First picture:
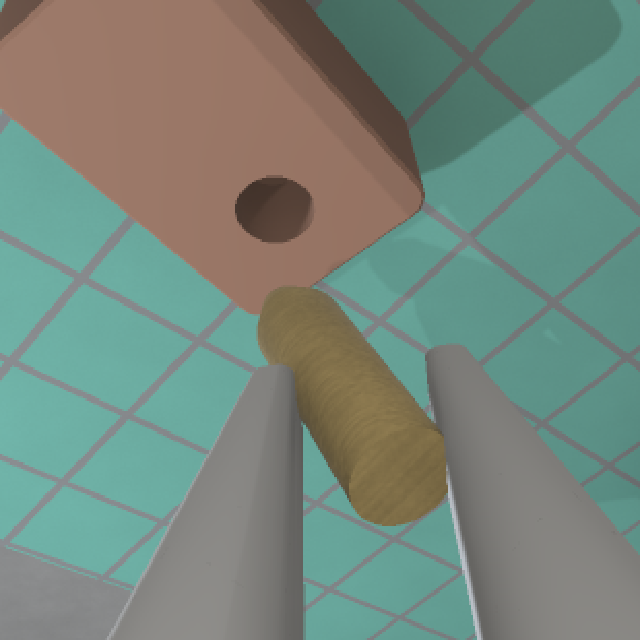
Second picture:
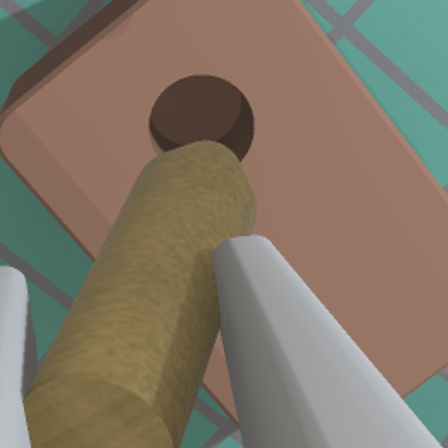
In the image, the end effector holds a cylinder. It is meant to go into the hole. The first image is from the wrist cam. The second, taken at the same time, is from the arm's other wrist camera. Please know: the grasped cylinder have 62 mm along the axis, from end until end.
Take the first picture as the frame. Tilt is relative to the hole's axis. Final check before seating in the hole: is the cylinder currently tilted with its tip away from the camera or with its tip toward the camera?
It is tilted with its tip 14° away from the camera.

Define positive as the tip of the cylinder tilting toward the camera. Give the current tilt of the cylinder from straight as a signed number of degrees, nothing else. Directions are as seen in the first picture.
-14

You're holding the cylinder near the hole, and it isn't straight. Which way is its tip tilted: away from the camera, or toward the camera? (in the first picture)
away

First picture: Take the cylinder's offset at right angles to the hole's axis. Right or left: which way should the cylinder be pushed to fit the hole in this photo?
It should be pushed to the left.

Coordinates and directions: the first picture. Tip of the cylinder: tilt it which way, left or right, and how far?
14° to the right

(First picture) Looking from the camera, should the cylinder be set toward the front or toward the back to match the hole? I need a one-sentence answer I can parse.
It should be set toward the front.
